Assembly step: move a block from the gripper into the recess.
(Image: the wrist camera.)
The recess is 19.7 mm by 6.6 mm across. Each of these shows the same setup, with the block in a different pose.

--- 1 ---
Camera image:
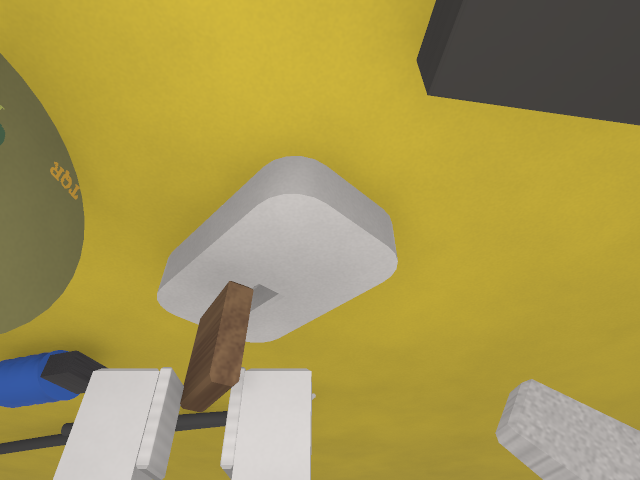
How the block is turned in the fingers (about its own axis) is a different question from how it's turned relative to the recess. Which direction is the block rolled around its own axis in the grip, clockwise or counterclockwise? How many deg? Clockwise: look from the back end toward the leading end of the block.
clockwise, 32 deg
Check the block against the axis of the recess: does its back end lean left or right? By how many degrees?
left, 1 deg
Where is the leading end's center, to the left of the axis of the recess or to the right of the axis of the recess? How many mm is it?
left, 5.4 mm
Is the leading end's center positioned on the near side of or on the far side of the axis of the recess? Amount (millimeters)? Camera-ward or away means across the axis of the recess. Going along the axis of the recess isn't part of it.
near side, 12.3 mm

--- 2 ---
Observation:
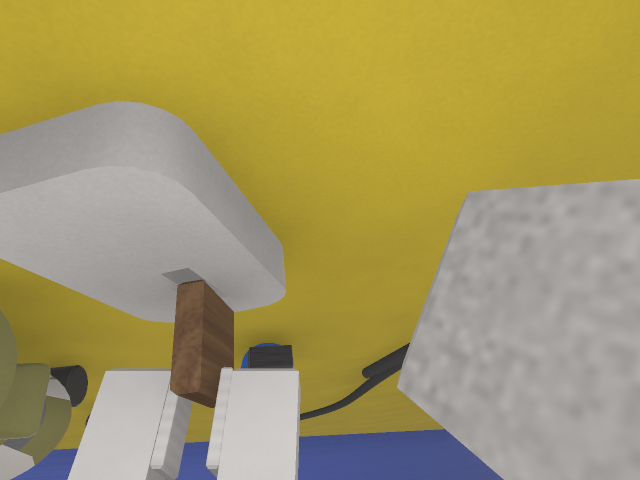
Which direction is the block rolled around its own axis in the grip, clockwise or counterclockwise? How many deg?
counterclockwise, 9 deg
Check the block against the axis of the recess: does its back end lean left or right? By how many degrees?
0 deg
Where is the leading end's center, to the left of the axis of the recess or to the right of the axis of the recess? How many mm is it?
right, 2.7 mm
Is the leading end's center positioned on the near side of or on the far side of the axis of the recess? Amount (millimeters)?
far side, 2.5 mm
